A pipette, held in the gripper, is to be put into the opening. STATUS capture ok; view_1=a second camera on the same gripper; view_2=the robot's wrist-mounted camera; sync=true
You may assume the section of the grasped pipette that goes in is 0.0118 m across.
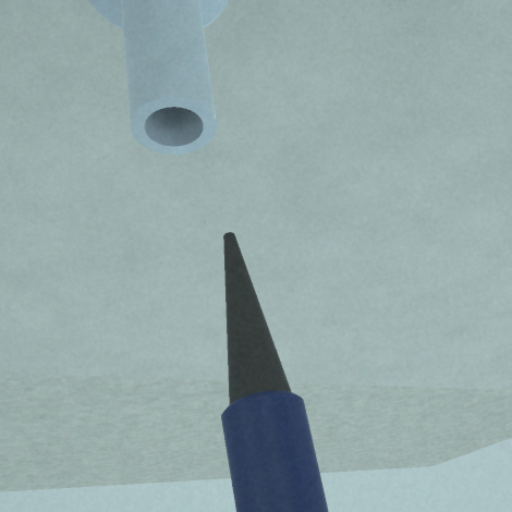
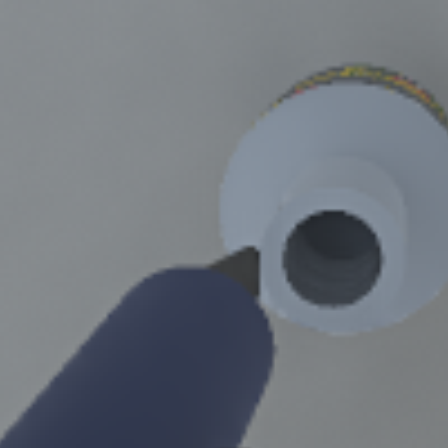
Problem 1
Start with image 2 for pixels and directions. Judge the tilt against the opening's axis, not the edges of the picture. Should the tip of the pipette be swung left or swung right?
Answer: It should be swung left.
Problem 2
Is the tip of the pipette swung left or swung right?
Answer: It's swung right.
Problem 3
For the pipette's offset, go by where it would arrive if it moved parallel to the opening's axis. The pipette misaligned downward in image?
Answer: No
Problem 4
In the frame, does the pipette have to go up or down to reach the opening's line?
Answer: It has to go down in the frame.
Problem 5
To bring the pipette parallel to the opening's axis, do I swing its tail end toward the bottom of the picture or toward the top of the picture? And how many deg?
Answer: Up, 4°
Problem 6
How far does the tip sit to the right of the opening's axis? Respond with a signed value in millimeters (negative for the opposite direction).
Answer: -8.2
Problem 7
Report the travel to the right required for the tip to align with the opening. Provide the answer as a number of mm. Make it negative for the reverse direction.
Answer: +8.2
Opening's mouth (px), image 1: (174, 127)
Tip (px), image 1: (229, 235)
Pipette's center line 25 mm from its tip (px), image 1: (250, 343)
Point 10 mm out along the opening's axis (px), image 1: (178, 165)
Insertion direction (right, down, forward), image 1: [-0.17, -0.91, 0.38]
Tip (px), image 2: (249, 256)
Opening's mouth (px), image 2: (332, 259)
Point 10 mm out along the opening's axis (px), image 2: (328, 272)
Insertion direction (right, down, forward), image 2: [0.18, -0.24, 0.95]
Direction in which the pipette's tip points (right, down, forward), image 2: [0.23, -0.30, 0.93]
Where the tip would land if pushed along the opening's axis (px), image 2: (267, 224)
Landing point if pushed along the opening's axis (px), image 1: (215, 135)
